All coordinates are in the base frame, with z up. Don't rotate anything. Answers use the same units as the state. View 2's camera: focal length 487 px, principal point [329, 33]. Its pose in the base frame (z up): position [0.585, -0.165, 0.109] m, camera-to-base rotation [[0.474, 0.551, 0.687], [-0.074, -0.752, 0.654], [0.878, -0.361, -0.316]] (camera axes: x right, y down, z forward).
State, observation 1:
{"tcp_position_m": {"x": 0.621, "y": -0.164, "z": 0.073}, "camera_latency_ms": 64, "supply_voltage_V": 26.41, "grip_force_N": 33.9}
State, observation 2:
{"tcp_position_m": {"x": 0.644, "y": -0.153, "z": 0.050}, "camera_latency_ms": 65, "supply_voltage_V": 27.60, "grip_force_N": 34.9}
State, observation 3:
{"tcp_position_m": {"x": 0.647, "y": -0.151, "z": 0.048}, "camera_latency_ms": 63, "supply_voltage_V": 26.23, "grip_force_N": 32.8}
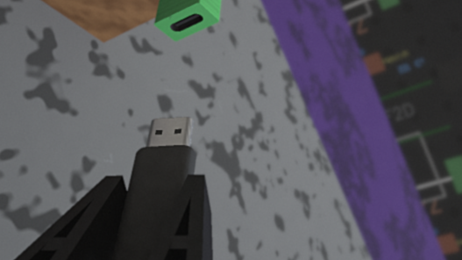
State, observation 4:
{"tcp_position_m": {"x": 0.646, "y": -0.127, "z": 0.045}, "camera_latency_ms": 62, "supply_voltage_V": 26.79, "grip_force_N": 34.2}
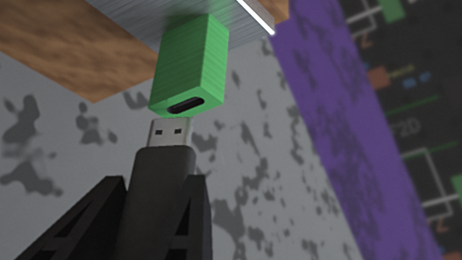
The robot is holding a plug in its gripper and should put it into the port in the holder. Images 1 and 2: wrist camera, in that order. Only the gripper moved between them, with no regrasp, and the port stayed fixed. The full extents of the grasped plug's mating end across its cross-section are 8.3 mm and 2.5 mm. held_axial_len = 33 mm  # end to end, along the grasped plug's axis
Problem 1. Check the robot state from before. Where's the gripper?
{"x": 0.646, "y": -0.127, "z": 0.045}
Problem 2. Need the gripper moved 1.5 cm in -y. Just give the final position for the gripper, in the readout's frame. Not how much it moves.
{"x": 0.646, "y": -0.142, "z": 0.045}
